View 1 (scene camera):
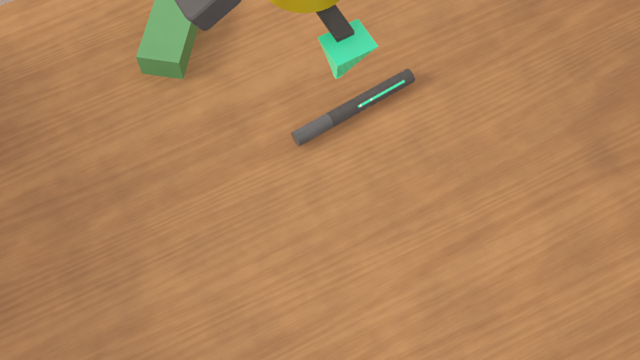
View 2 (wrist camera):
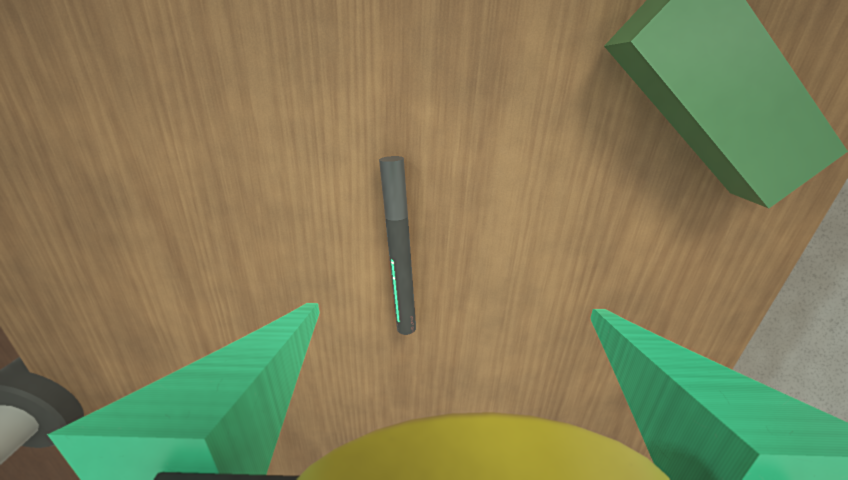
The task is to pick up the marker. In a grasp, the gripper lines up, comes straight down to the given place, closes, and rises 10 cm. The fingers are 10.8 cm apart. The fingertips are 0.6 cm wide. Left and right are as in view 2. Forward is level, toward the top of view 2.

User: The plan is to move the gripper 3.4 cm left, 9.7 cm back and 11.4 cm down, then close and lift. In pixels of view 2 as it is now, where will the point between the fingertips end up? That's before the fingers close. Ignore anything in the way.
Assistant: (400, 318)

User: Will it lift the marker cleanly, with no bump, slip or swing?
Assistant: Yes
